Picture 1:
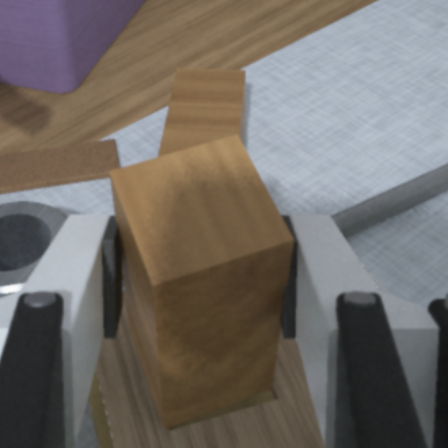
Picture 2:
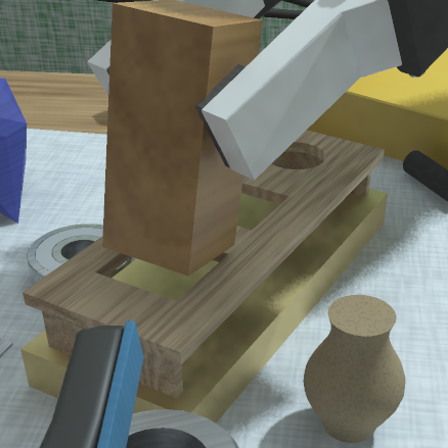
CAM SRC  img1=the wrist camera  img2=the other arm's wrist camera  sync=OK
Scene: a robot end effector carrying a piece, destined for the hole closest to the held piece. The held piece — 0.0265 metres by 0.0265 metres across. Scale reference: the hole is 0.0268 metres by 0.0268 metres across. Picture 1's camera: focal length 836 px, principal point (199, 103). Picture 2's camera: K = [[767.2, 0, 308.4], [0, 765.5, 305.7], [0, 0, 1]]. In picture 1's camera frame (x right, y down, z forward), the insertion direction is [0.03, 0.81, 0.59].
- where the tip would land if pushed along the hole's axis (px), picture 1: (199, 373)
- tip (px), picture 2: (170, 246)
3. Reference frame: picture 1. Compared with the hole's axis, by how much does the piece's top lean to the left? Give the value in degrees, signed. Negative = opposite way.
-1
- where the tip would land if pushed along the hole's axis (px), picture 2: (172, 263)
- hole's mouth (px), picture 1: (207, 368)
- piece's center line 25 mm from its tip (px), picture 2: (178, 159)
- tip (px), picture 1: (198, 358)
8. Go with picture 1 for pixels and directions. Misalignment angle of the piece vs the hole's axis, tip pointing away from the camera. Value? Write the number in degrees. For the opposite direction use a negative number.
11
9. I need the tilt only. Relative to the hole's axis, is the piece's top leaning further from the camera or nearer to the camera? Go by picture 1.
nearer
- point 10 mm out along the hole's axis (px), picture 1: (206, 342)
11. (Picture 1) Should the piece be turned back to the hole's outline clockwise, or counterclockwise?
clockwise
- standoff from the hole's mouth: 6 mm
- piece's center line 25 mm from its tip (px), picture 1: (198, 305)
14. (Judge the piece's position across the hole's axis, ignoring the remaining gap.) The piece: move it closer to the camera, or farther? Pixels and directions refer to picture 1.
Farther
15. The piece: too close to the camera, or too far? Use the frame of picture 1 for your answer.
Too close
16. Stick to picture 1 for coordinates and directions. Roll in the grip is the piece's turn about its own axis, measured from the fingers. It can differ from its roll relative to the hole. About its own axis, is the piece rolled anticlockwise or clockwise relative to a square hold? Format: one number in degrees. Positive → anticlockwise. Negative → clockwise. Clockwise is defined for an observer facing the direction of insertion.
20
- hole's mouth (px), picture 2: (163, 262)
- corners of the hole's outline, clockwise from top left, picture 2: (94, 272), (152, 229), (228, 253), (176, 301)
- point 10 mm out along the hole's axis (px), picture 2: (161, 232)
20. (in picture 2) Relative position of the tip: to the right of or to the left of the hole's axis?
right
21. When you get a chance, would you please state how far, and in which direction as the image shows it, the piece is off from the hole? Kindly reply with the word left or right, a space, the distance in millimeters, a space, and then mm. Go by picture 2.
right 2 mm
